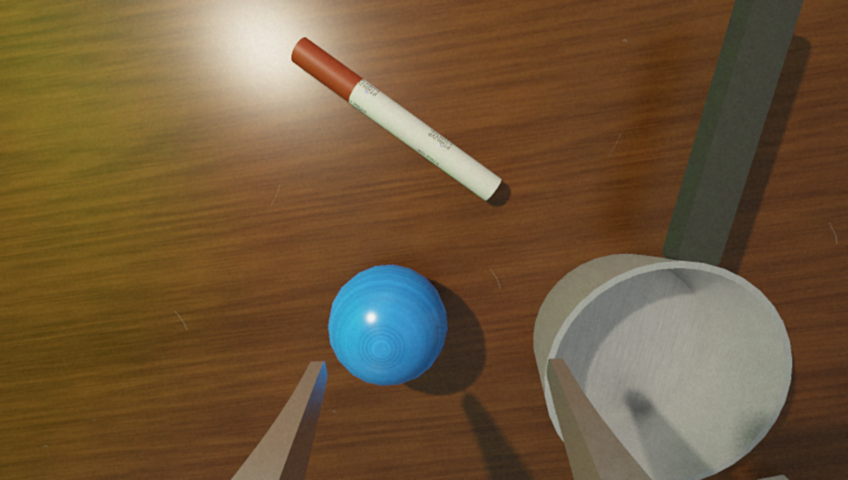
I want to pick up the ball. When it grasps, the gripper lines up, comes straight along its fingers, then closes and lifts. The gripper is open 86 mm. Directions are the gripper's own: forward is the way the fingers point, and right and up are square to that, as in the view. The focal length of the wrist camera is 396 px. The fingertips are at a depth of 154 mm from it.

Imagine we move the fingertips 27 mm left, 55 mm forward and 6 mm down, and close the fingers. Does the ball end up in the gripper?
No.

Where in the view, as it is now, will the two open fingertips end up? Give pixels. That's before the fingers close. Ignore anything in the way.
(300, 294) and (465, 291)

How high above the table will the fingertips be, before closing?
55 mm

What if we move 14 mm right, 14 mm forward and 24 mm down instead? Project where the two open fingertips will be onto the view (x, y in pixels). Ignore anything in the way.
(370, 382) and (563, 380)

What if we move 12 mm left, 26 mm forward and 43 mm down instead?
(326, 388) and (498, 386)

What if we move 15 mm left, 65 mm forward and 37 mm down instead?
(334, 326) and (483, 324)

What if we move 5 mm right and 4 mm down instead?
(340, 375) and (558, 372)
